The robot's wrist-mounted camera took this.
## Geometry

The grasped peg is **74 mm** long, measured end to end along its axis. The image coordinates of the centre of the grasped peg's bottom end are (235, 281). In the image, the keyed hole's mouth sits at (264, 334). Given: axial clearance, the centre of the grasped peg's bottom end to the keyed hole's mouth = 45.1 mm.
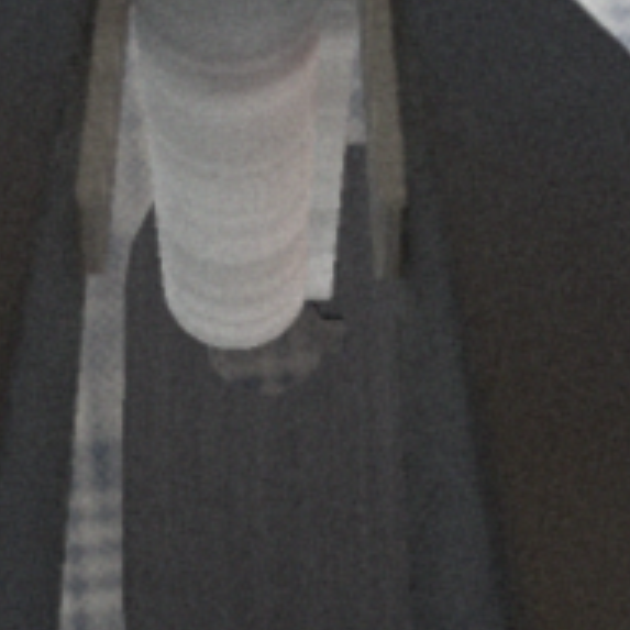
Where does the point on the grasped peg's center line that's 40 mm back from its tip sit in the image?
(230, 71)
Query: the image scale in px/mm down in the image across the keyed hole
9.6
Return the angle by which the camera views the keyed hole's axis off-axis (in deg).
13 degrees
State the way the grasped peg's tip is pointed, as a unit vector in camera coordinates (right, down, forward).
[0.00, 0.46, 0.89]
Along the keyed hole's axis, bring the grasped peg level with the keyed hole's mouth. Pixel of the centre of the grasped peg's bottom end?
(235, 392)
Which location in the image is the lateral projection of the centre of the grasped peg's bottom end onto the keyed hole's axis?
(272, 210)
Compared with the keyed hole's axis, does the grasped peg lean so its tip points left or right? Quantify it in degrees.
right, 1 degree
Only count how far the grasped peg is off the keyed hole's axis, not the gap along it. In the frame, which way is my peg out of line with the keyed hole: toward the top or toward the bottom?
bottom
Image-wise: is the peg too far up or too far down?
Too far down
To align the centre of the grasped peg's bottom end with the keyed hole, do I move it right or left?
right
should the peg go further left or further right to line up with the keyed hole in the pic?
further right
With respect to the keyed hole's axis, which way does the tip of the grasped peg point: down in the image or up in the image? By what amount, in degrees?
down, 6 degrees
